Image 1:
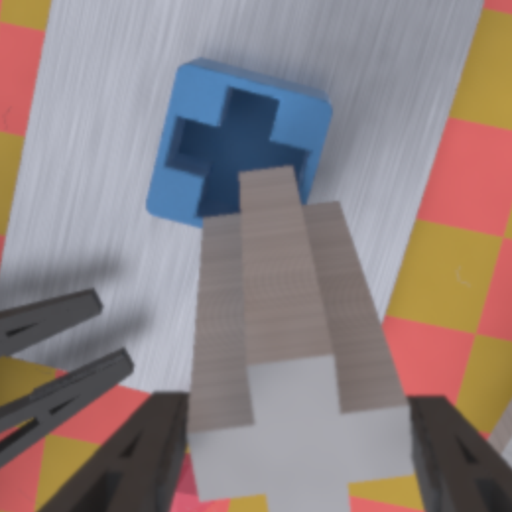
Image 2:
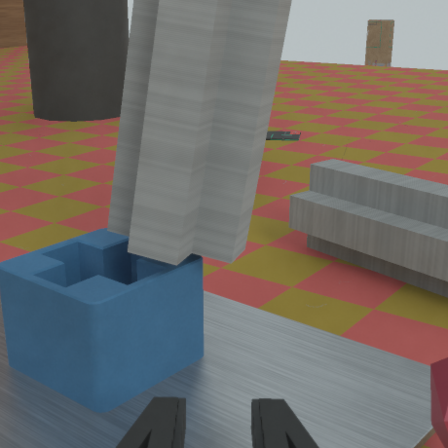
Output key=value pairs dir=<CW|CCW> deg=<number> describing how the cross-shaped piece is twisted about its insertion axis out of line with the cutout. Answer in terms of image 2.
dir=CCW deg=22
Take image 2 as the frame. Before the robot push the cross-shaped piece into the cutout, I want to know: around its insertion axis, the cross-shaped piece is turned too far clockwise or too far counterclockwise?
Too far counterclockwise
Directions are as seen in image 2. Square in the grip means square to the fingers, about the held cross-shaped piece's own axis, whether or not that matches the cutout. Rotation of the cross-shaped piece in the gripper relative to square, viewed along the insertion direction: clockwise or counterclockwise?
Counterclockwise
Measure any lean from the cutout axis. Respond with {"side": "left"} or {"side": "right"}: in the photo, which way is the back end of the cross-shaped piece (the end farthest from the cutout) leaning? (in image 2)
{"side": "right"}
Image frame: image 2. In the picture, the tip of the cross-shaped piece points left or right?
left
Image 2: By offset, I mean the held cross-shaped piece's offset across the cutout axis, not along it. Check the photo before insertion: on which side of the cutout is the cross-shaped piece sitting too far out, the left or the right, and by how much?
The right, 18.3 mm
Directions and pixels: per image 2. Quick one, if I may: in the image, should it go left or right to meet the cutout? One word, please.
left
